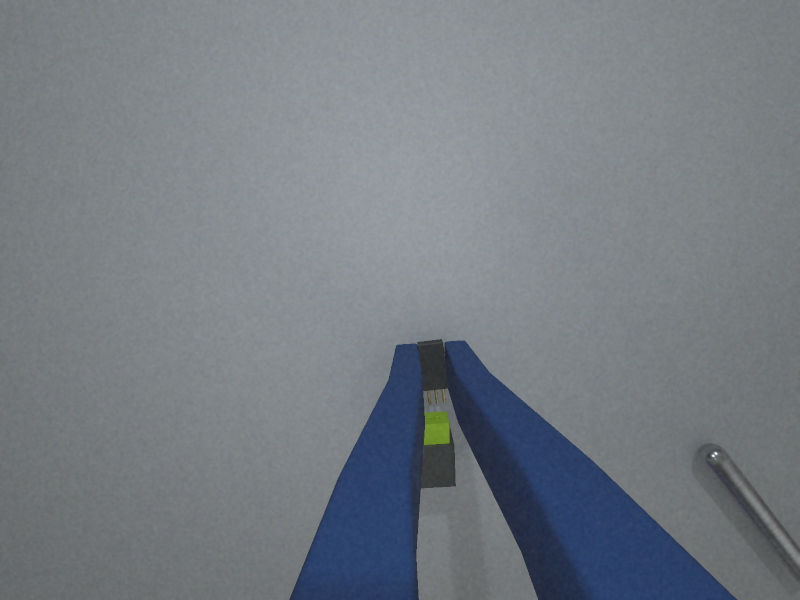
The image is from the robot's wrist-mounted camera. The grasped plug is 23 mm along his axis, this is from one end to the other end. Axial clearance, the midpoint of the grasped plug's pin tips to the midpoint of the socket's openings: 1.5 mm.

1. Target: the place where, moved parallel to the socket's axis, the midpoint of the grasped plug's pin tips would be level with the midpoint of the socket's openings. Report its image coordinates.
(437, 406)
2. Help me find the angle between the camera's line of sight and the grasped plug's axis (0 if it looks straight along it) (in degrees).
62
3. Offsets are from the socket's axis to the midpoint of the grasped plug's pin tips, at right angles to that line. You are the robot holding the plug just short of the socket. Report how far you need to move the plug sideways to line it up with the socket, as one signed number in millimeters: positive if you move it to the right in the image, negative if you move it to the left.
-3 mm
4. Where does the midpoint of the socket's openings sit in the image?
(429, 418)
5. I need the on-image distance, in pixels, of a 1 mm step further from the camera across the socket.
1.7
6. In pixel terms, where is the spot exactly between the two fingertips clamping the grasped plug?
(431, 364)
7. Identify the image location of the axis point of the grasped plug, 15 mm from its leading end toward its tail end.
(432, 363)
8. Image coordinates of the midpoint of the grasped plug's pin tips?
(437, 402)
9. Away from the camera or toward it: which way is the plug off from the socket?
away
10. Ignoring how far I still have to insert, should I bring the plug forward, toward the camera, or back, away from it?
I should bring it forward.
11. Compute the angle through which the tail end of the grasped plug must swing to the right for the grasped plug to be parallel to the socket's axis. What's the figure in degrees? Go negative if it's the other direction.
4
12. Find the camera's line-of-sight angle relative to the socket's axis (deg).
57
